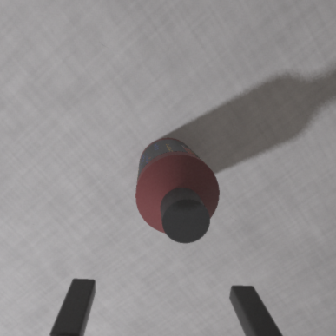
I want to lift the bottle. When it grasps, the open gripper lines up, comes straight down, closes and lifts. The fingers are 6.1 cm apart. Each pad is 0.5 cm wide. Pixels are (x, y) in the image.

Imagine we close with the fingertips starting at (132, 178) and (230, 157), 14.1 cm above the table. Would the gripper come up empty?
Yes
